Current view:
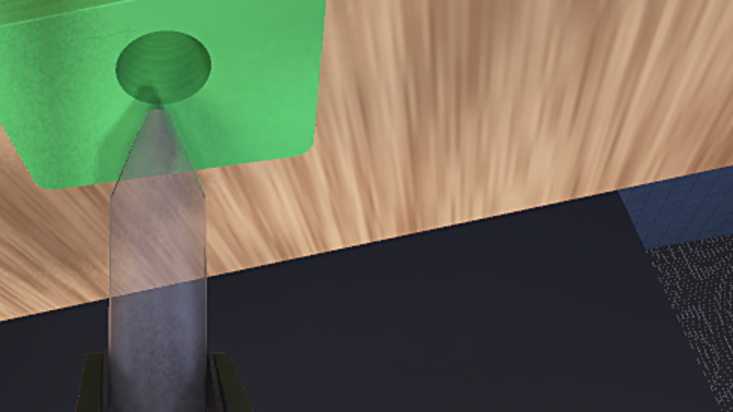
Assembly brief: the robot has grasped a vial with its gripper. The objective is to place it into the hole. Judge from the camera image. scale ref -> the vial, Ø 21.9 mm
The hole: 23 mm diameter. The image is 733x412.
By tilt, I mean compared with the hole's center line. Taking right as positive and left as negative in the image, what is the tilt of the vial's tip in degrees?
2°
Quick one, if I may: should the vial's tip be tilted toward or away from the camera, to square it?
Away
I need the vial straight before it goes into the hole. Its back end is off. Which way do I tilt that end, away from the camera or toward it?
Toward the camera.
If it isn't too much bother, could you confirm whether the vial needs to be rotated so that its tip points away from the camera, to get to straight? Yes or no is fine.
Yes
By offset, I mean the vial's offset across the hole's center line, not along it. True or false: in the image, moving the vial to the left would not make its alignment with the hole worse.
False
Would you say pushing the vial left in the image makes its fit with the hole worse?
Yes
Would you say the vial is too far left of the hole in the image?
Yes
